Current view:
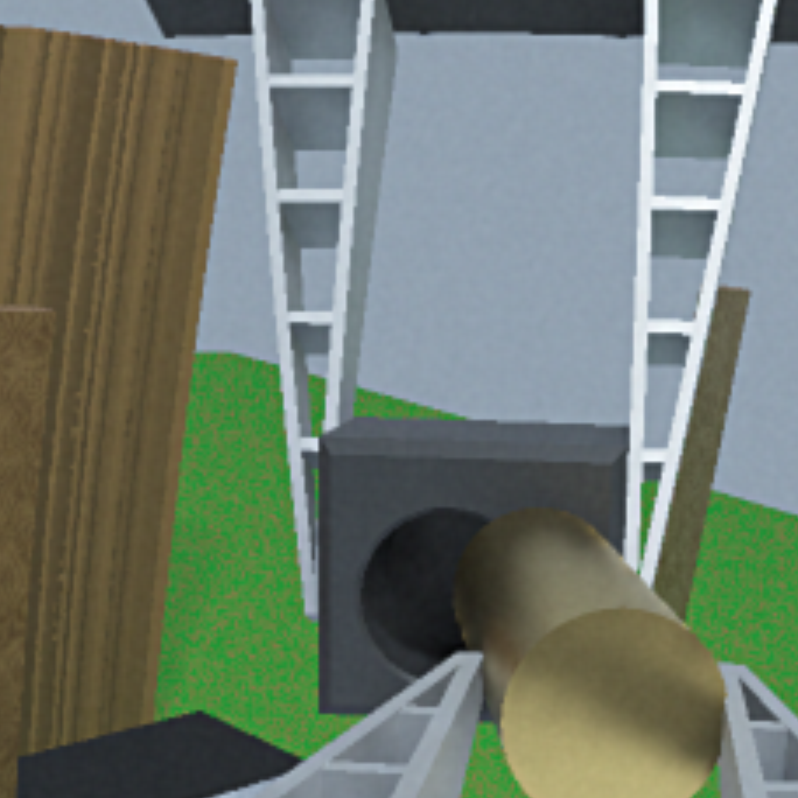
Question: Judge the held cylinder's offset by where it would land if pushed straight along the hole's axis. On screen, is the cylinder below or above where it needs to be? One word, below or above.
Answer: above
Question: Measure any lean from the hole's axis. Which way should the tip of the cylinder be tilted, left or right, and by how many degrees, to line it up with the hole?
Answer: Right, 11 degrees
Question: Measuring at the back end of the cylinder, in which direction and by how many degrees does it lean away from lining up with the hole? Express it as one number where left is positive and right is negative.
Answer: -11°
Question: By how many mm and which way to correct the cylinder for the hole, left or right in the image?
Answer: 13 mm left
